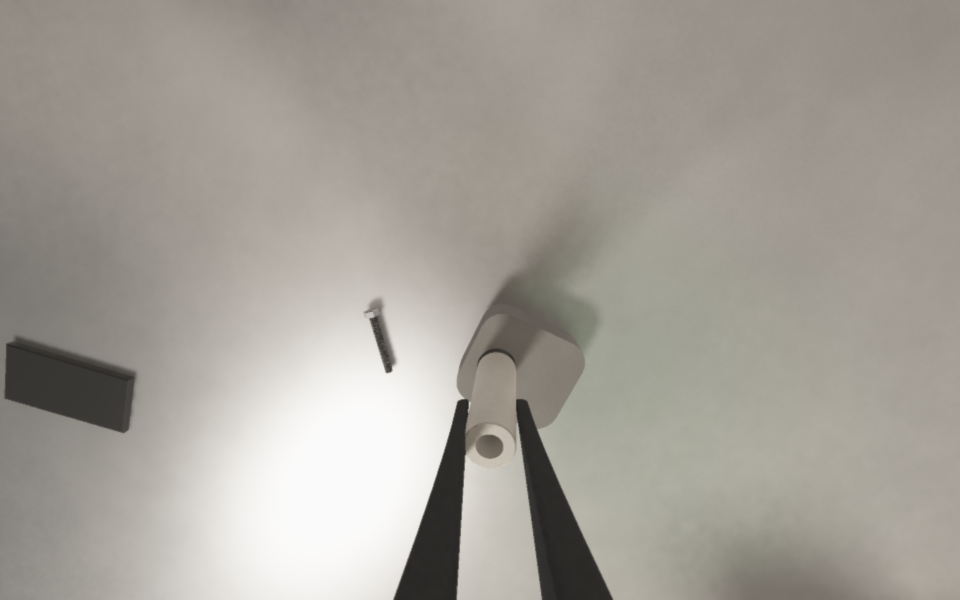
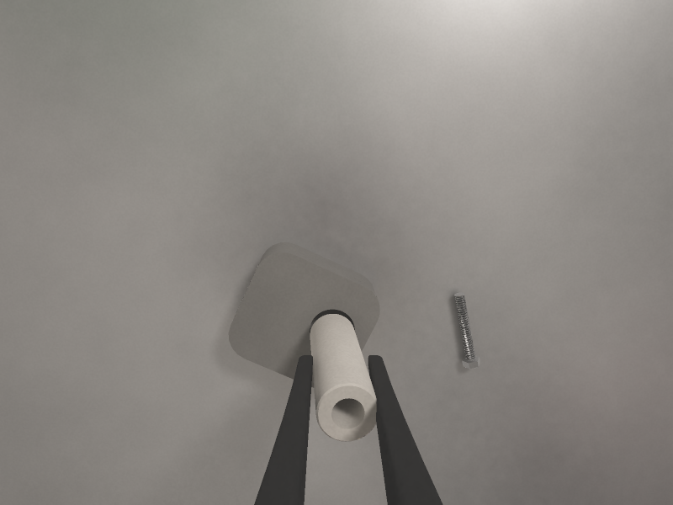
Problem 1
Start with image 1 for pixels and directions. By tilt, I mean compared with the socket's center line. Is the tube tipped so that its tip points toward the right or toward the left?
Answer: Its tip points toward the right.
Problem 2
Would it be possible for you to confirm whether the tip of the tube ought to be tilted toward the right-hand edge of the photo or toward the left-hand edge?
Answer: It ought to be tilted toward the left-hand edge.
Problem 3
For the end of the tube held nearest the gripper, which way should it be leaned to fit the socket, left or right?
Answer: right
